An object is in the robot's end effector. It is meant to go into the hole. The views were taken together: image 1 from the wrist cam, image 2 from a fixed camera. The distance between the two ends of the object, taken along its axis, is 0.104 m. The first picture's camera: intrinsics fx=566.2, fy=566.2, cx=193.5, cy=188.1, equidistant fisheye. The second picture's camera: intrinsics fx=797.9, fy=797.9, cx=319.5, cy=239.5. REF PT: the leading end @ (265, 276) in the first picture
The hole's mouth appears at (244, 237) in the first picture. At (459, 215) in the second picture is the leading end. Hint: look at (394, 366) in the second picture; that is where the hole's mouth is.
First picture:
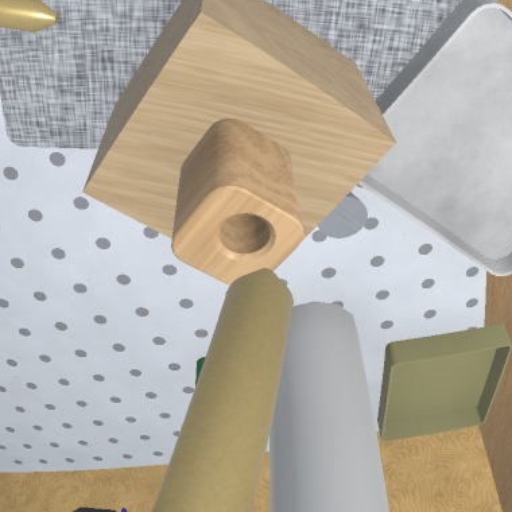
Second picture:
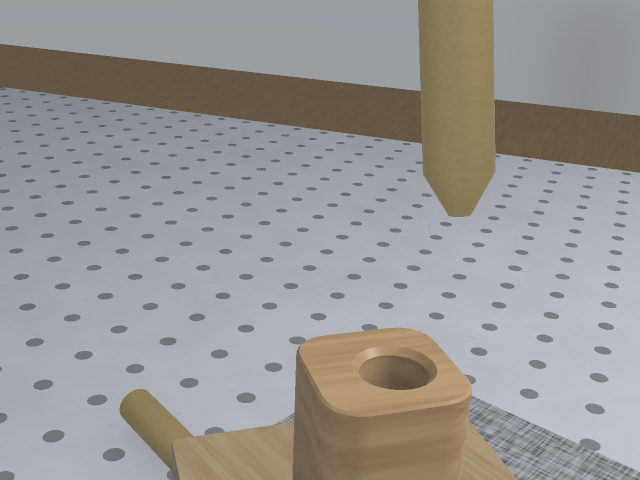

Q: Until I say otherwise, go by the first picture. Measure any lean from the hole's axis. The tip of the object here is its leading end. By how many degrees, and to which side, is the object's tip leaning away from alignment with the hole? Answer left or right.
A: 11 degrees, right
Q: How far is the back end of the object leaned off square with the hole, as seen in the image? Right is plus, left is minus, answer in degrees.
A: -11°
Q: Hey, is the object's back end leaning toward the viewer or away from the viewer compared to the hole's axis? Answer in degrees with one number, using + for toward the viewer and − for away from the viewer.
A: +7
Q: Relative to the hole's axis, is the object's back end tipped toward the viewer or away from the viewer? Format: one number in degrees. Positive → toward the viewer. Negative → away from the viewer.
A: +7
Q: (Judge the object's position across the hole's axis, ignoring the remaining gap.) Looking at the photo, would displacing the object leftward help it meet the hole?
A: Yes
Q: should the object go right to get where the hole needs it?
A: no
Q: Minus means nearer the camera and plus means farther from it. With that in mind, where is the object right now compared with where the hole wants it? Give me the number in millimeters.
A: -18.7 mm
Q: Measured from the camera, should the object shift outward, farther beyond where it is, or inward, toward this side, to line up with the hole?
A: Outward
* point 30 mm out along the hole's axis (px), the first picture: (246, 294)
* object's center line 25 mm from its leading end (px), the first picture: (251, 332)
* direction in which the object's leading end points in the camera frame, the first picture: [0.25, -0.47, 0.85]
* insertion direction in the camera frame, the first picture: [0.05, -0.57, 0.82]
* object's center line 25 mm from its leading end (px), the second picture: (457, 122)
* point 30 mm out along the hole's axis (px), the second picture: (402, 267)
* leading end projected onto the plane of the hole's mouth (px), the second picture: (445, 347)
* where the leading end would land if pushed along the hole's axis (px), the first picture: (259, 196)
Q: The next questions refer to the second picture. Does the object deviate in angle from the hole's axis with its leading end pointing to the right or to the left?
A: right
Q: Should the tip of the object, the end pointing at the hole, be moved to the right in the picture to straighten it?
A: No
